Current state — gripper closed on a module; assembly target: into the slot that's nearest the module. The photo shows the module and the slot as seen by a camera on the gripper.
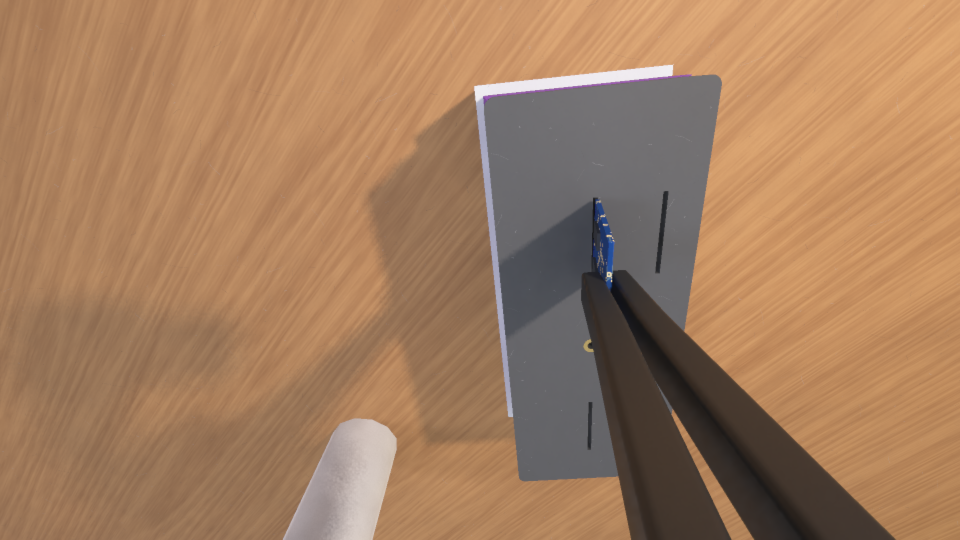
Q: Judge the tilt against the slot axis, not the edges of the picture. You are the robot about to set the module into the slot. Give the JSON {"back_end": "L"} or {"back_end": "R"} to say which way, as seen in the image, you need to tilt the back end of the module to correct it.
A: {"back_end": "R"}
